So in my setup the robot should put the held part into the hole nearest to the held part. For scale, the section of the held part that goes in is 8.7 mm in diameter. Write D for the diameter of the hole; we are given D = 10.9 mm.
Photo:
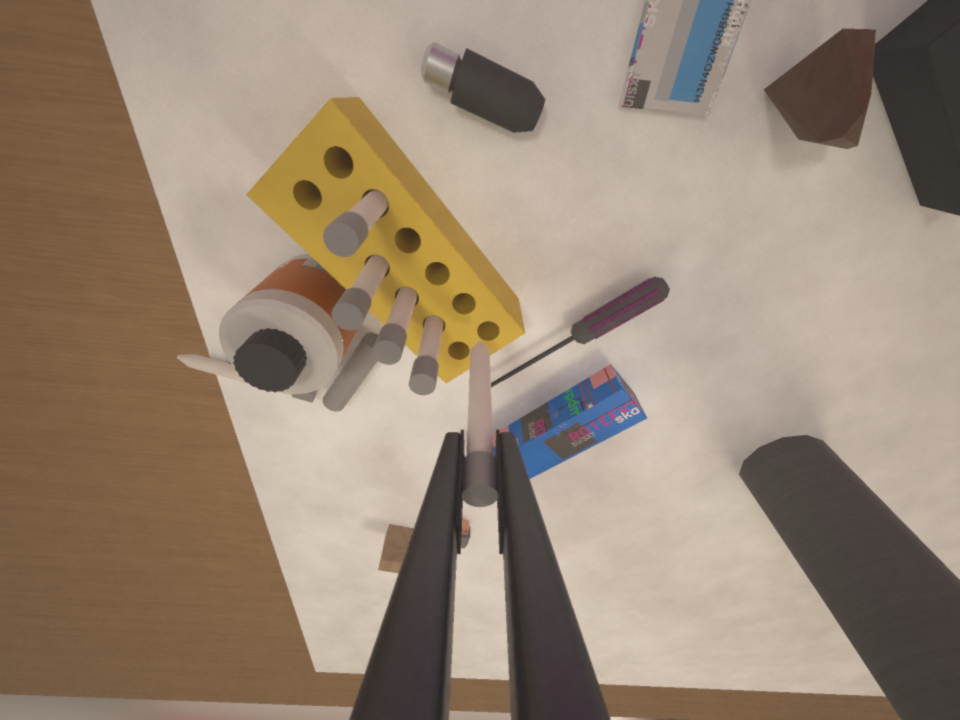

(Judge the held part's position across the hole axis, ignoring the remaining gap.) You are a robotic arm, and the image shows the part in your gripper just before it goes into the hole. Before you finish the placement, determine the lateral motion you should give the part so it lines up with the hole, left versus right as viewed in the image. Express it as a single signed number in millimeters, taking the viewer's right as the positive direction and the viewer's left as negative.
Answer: +4.0 mm
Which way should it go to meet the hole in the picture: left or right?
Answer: Right
